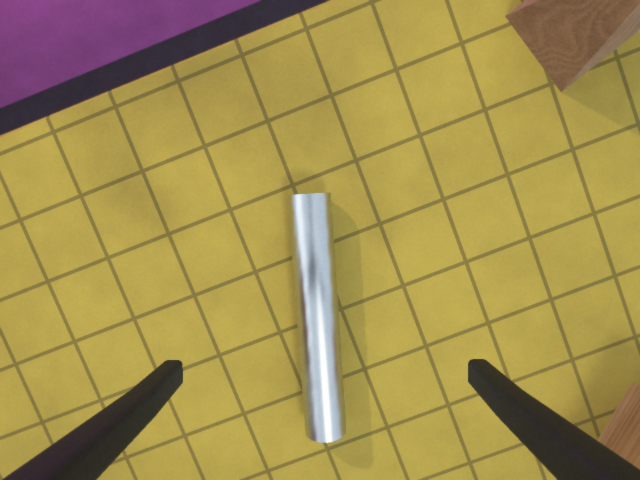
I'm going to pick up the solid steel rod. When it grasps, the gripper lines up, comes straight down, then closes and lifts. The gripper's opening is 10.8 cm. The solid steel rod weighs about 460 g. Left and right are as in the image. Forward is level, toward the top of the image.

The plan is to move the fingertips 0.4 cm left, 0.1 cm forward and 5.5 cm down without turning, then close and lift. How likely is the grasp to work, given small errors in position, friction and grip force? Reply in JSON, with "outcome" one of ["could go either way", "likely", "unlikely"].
{"outcome": "unlikely"}

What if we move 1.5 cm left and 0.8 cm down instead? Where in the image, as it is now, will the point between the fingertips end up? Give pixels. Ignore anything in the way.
[286, 363]

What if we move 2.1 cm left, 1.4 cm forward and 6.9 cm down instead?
[285, 295]

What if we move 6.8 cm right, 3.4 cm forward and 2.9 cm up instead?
[552, 302]

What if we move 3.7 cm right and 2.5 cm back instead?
[420, 435]

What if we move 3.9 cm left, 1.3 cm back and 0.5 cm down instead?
[226, 397]

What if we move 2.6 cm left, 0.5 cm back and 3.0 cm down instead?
[267, 355]

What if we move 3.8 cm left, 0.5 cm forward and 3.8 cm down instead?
[243, 328]
